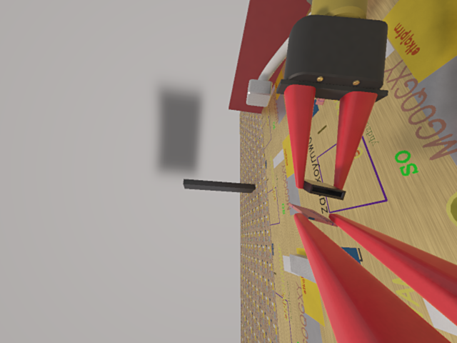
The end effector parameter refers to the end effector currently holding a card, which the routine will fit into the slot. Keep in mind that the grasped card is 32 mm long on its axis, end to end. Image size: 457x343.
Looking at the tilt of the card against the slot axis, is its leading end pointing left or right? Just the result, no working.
Left
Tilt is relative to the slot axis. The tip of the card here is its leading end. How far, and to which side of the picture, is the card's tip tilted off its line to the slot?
7.6° to the left
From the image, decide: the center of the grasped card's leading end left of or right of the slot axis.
Left
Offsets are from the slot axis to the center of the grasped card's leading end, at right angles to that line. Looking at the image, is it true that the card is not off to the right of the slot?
Yes
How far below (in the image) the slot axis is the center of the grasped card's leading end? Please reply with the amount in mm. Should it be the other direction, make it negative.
15
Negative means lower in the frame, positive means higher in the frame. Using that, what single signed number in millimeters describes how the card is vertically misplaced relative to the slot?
-15 mm
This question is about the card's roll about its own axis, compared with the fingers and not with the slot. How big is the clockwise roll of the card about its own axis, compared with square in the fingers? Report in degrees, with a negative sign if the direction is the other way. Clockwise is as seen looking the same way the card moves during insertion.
15.9
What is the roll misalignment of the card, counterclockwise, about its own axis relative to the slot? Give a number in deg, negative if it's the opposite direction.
-5.2
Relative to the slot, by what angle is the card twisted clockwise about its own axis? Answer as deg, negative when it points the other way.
5.2
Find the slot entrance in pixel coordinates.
(327, 192)
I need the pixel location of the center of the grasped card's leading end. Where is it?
(300, 207)
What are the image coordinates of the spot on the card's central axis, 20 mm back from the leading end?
(313, 215)
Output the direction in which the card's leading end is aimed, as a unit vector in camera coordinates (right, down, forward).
[-0.05, -0.10, 0.99]
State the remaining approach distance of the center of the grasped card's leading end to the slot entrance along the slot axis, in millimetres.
2 mm
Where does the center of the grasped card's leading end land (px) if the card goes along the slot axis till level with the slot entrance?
(300, 206)
